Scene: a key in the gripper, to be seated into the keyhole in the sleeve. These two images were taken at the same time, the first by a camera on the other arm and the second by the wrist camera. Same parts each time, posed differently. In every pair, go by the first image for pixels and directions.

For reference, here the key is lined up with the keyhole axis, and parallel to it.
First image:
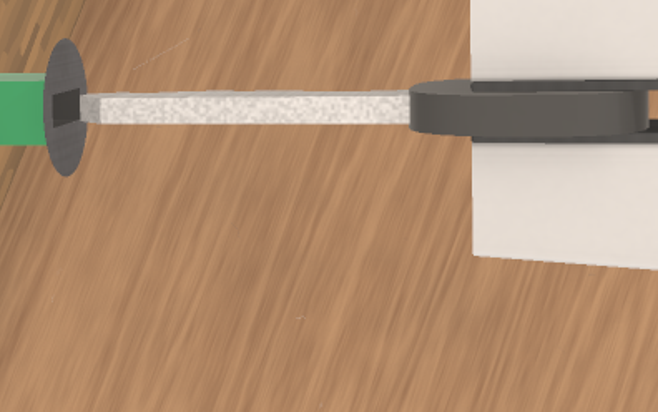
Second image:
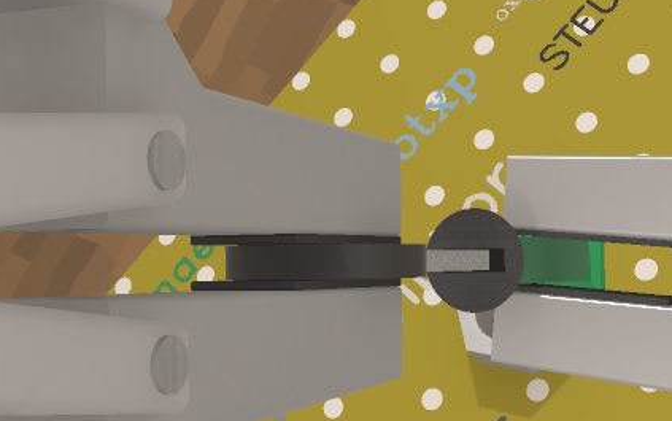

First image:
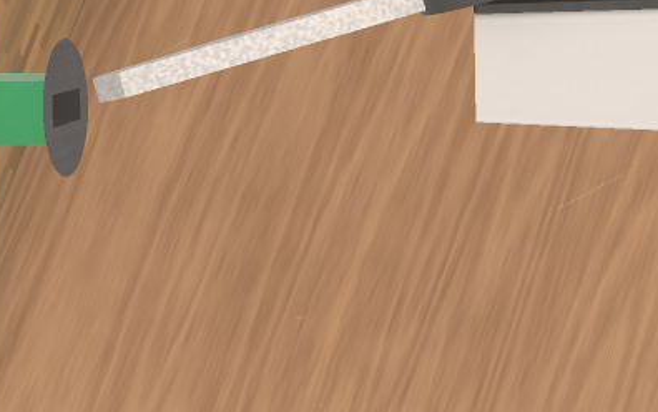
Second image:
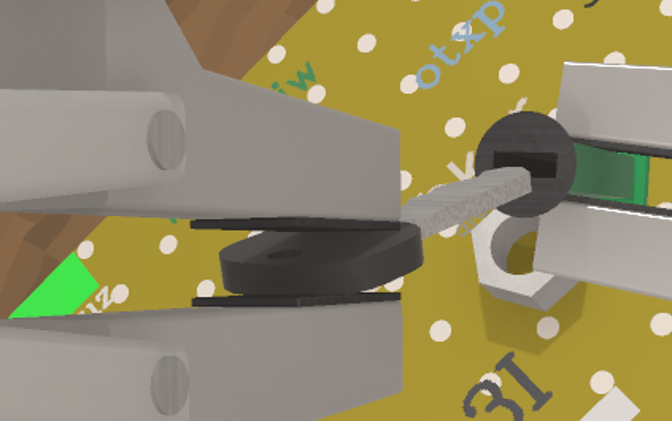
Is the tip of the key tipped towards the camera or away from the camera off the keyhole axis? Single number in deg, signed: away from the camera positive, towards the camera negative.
-9
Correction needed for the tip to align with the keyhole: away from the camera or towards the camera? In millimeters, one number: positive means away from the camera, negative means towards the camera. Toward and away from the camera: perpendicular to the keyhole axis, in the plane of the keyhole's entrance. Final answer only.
+0.1
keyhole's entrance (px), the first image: (66, 107)
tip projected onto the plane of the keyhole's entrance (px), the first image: (65, 90)
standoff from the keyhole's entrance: 3.3 mm

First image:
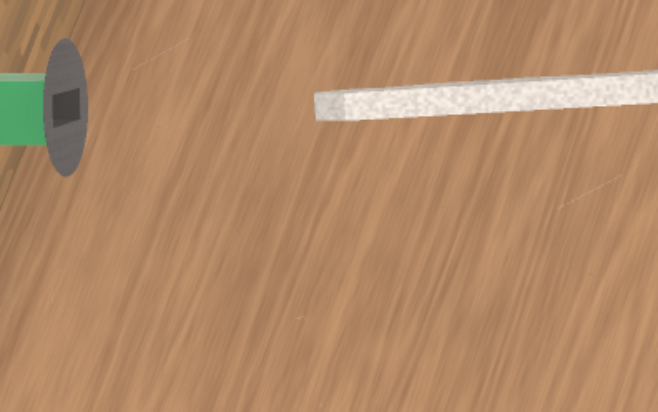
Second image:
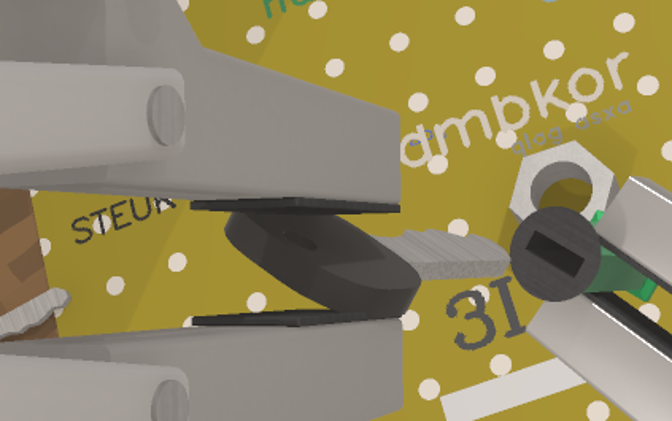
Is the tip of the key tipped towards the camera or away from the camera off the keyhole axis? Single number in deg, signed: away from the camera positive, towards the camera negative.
-3
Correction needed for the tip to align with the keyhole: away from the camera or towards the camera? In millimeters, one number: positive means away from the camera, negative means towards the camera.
-0.1
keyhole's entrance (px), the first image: (66, 107)
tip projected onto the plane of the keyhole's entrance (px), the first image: (66, 107)
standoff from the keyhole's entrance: 24.7 mm

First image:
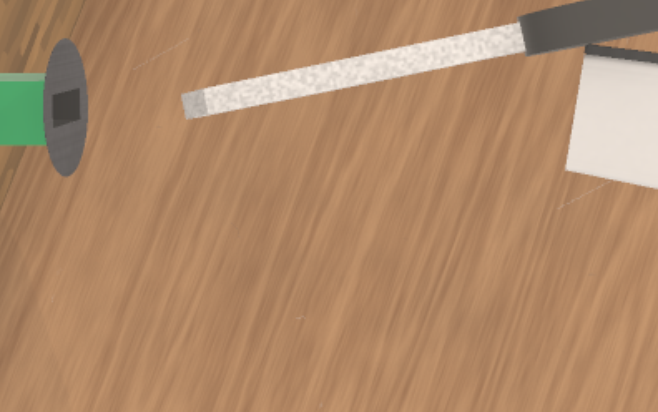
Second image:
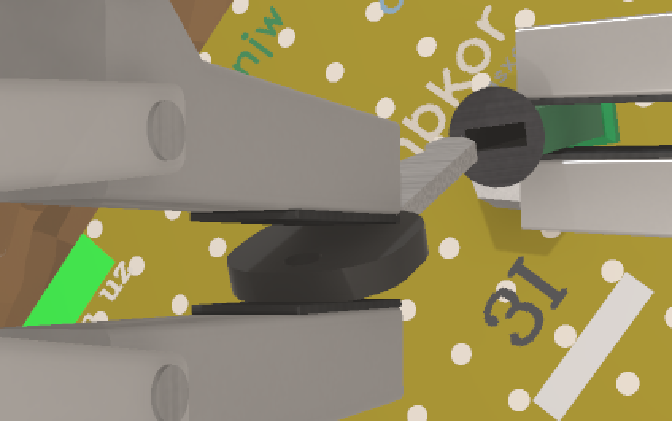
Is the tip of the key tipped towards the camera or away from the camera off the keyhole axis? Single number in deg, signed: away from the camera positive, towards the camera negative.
+1
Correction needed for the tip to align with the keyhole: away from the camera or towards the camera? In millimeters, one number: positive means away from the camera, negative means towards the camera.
-1.5
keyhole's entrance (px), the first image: (66, 107)
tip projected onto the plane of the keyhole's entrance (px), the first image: (70, 107)
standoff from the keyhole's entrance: 11.9 mm

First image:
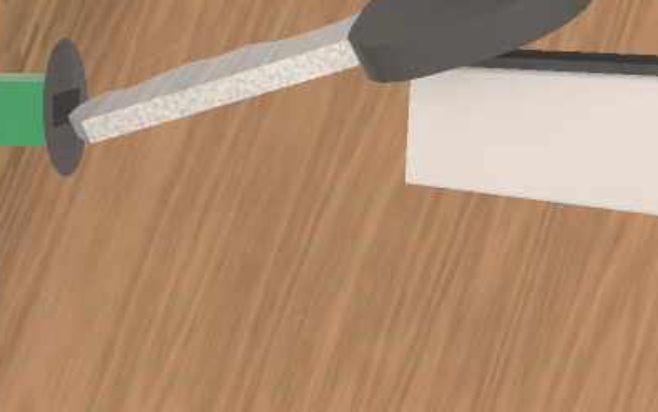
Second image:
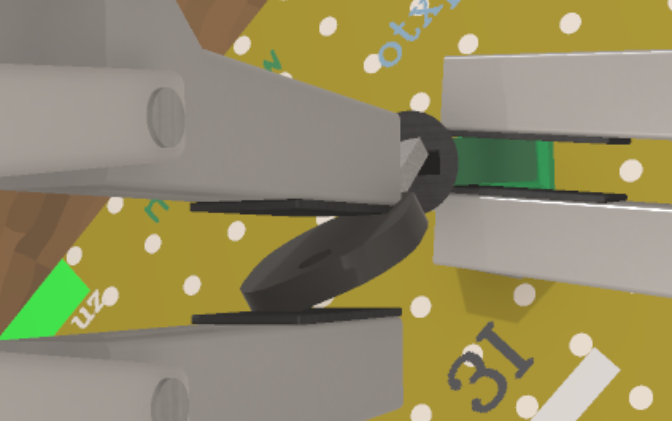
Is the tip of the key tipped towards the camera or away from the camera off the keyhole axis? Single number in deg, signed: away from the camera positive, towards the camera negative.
+16
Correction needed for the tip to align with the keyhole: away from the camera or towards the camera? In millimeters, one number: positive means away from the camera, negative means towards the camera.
-0.9
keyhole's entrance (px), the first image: (66, 107)
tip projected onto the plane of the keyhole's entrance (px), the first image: (69, 122)
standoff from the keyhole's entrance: 0.9 mm

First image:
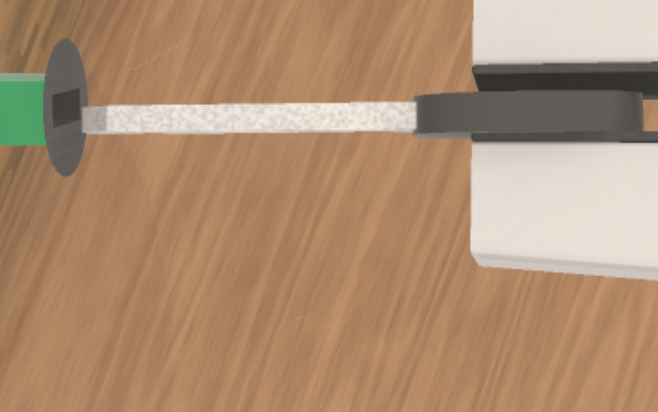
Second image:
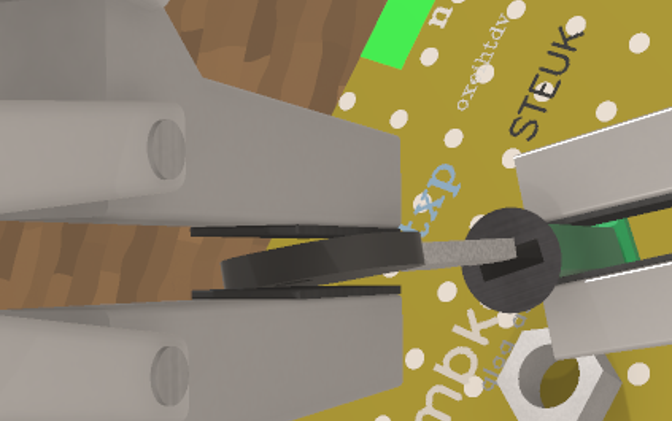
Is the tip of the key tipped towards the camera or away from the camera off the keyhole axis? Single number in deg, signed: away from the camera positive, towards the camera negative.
-7
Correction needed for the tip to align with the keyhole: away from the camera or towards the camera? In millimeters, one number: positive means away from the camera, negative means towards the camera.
-0.8
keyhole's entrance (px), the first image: (66, 107)
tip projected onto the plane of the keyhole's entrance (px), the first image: (68, 120)
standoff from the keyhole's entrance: 1.7 mm
